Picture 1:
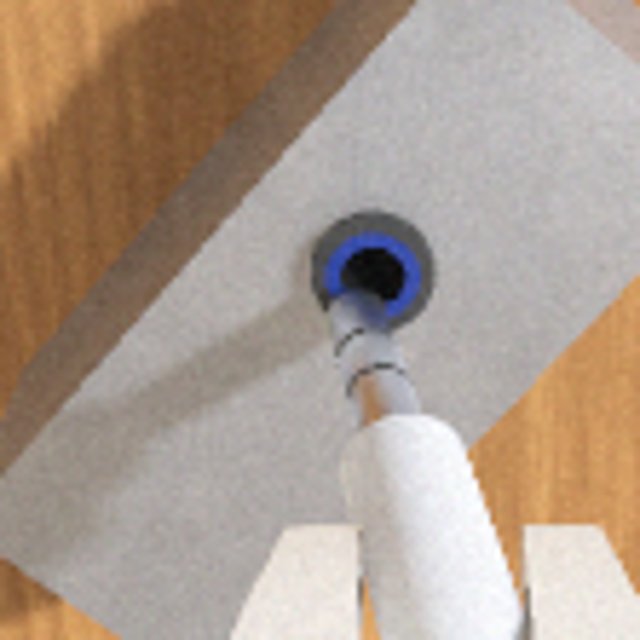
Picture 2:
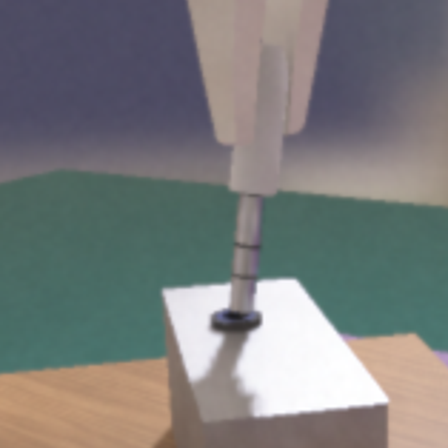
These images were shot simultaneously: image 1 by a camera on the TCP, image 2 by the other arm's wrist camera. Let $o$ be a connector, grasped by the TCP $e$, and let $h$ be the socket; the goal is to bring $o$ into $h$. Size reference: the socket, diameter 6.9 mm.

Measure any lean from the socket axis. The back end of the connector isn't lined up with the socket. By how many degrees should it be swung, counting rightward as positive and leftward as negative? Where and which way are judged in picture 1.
-8.7°
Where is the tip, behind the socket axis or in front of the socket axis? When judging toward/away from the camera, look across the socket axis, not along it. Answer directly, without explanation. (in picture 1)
Behind
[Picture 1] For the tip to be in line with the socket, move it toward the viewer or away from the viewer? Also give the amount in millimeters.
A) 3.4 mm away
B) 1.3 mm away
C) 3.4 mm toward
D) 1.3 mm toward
C
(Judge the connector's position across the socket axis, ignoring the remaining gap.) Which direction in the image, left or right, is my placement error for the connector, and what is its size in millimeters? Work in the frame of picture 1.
Left, 1.7 mm
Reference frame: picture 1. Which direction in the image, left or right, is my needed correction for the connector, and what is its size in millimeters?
Right, 1.7 mm
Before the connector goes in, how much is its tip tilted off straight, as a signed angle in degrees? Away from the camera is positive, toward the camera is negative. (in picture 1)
-2.7°
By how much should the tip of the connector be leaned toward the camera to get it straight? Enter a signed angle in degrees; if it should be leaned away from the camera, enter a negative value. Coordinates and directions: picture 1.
-2.7°
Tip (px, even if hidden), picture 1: (356, 313)
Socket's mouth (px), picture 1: (373, 277)
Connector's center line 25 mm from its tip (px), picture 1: (394, 438)
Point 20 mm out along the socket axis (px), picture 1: (372, 362)
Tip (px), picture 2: (241, 312)
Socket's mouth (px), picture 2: (235, 315)
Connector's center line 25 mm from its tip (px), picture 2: (251, 211)
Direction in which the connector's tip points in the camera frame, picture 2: [-0.11, 0.98, 0.19]
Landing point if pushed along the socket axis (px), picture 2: (241, 319)
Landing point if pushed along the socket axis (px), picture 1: (356, 305)
